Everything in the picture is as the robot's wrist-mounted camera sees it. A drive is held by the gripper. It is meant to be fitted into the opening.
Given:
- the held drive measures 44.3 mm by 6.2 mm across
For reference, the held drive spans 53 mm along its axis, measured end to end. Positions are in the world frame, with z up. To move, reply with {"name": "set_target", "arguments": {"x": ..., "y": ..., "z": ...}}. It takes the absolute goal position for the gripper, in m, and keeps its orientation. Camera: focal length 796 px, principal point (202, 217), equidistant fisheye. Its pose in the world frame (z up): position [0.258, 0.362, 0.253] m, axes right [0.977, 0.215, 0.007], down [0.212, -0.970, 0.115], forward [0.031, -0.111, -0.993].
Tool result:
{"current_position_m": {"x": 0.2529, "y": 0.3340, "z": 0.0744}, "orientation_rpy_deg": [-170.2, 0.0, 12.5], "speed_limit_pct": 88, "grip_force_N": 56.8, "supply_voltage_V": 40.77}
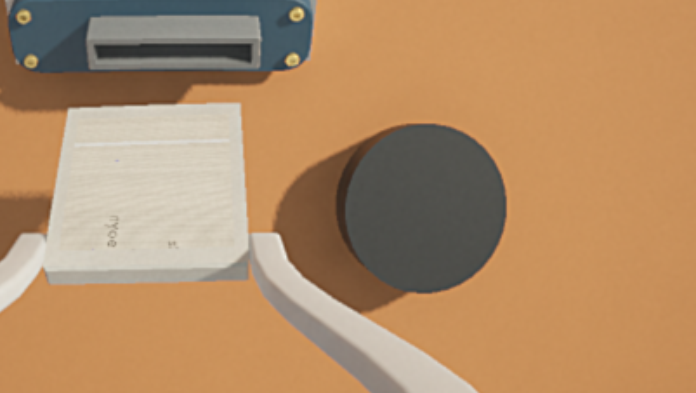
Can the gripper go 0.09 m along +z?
{"name": "set_target", "arguments": {"x": 0.2529, "y": 0.3340, "z": 0.1644}}
